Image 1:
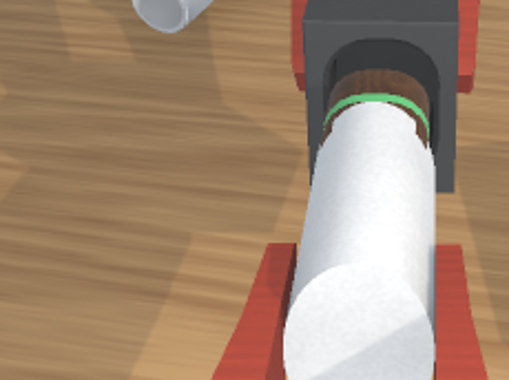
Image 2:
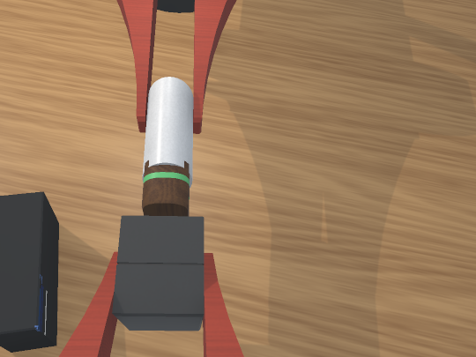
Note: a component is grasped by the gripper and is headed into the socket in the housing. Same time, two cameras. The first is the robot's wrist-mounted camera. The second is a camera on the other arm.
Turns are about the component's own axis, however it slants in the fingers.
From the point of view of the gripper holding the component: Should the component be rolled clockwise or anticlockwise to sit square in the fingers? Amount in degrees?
0.0°
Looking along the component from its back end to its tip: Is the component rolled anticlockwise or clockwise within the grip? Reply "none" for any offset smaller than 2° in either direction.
none
